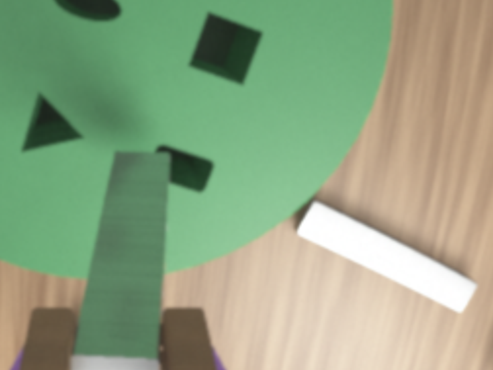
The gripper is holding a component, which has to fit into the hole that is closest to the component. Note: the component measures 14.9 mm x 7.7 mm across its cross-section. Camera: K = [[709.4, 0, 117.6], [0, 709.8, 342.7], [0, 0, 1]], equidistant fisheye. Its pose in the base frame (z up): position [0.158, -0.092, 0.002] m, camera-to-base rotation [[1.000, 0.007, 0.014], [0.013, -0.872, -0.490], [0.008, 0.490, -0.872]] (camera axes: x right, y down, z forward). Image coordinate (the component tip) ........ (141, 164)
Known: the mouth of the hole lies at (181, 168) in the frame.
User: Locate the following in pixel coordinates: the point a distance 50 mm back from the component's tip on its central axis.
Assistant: (129, 262)
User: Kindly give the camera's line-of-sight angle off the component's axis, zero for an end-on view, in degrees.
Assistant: 24°
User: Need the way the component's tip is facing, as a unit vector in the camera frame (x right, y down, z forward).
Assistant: [0.08, -0.62, 0.78]
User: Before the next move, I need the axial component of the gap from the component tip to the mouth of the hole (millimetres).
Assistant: 11 mm
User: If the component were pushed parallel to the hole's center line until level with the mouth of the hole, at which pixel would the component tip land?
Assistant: (140, 155)
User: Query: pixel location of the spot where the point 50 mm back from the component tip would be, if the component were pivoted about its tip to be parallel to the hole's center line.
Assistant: (151, 228)
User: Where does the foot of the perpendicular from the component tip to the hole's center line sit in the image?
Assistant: (184, 179)
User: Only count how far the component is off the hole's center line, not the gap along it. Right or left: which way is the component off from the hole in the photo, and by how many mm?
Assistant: Left, 10 mm
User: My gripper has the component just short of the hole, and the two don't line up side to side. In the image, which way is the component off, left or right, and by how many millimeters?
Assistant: Left, 10 mm
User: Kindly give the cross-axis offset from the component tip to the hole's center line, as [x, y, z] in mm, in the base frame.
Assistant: [11.8, -3.8, 0.0]
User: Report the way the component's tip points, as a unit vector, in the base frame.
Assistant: [0.09, 0.16, -0.98]
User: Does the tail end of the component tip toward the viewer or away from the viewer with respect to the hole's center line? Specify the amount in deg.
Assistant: Away, 8°
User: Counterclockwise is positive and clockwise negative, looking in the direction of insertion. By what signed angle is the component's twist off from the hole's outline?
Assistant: +18°
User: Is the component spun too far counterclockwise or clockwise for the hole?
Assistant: Counterclockwise
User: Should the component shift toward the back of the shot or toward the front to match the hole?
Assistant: Toward the back
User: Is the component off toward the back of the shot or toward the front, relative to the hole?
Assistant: Toward the front
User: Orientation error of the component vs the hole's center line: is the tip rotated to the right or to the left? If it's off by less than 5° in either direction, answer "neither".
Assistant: Right
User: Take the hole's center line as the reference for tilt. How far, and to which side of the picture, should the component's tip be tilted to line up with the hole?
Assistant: 7° to the left
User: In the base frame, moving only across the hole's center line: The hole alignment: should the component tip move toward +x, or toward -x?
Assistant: +x
